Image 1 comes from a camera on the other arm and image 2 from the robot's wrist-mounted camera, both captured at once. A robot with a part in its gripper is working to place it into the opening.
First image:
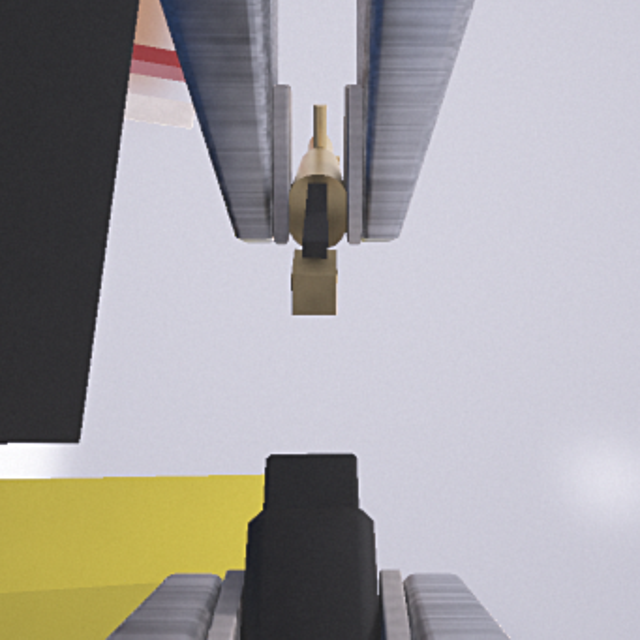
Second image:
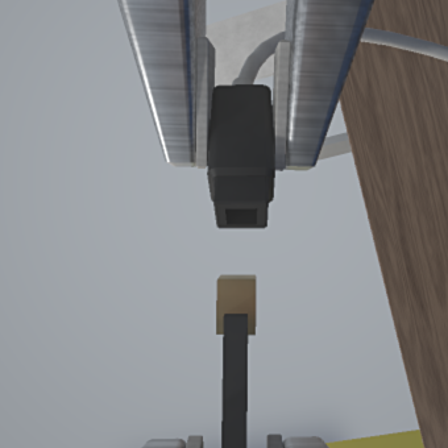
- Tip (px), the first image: [314, 295]
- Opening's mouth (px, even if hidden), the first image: [311, 468]
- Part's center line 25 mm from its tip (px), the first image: [317, 223]
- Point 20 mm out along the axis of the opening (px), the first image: [312, 320]
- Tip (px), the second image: [237, 276]
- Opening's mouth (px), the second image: [241, 216]
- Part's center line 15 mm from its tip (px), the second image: [236, 379]
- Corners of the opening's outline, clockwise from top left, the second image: [225, 208], [257, 208], [257, 224], [226, 224]
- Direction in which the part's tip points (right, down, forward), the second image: [0.01, -0.99, 0.11]
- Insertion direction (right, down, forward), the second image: [-0.01, -0.82, 0.57]
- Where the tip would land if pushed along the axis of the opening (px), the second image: [238, 185]
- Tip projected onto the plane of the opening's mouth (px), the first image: [314, 431]

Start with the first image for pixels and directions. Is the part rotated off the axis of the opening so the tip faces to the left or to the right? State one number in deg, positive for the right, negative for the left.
-1.2

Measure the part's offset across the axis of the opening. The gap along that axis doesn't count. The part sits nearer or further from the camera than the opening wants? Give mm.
Nearer, 11 mm.

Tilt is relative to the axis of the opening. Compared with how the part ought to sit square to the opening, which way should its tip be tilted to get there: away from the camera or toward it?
Away from the camera

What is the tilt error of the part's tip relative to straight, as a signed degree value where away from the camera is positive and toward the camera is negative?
-29.0°

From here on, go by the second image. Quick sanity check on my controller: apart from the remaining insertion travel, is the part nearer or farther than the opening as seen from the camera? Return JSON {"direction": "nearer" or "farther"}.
{"direction": "nearer"}

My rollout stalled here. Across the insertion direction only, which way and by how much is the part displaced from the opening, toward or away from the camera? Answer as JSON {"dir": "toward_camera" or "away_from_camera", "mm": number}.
{"dir": "toward_camera", "mm": 11}

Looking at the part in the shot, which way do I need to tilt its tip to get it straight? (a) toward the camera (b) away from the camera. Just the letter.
b
